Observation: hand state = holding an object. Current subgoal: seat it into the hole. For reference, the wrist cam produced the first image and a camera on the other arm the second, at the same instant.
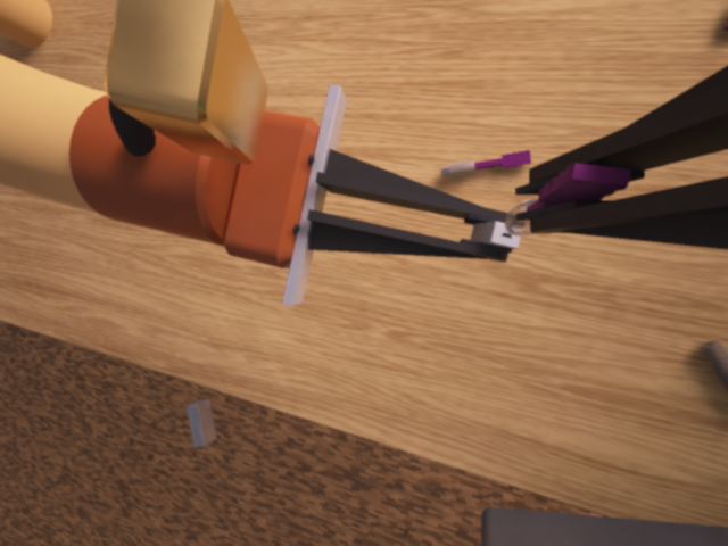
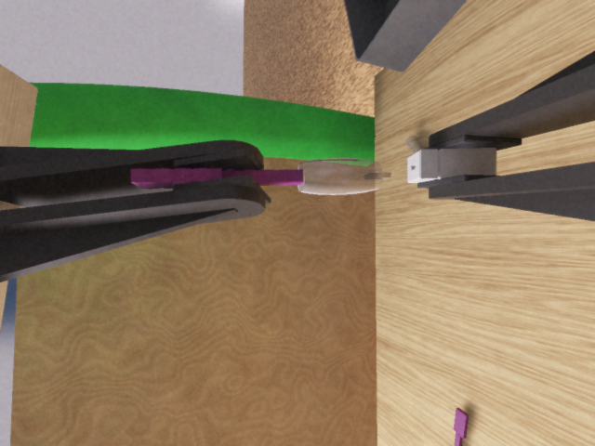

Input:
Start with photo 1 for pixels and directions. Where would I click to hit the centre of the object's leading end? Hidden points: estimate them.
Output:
(514, 226)
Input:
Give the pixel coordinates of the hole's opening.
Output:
(506, 235)
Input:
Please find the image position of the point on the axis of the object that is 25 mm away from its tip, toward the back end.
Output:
(531, 215)
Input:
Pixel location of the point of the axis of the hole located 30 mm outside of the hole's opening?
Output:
(549, 233)
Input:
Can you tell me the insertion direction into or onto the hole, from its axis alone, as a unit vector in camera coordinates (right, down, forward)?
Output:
[-0.12, -0.08, 0.99]
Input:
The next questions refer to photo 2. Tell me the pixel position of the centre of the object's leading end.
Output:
(387, 176)
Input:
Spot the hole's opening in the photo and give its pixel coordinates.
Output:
(413, 167)
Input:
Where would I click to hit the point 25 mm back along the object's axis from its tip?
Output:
(315, 177)
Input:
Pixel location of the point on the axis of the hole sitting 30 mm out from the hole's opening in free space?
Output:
(323, 168)
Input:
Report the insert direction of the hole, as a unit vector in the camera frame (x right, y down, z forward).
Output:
[1.00, -0.01, -0.05]
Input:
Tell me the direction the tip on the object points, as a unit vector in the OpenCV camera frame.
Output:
[0.97, -0.05, 0.24]
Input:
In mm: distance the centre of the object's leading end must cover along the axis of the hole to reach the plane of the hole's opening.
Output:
9.0 mm
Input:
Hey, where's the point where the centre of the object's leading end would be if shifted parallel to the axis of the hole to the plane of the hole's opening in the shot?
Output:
(415, 175)
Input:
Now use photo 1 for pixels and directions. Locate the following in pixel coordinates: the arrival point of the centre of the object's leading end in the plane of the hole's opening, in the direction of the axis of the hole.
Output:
(503, 226)
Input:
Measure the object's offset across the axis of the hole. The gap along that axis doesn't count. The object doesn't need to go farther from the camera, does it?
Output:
Yes, it does.
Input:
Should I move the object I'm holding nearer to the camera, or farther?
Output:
I should move it farther.
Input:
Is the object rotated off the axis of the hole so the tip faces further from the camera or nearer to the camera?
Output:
further
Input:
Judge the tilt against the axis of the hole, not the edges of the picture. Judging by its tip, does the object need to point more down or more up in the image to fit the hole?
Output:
up
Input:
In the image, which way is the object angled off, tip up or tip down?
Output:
Tip down
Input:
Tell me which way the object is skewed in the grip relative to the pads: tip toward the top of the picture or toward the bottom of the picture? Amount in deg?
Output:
2° down
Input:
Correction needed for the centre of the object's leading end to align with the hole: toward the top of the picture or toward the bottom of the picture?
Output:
down
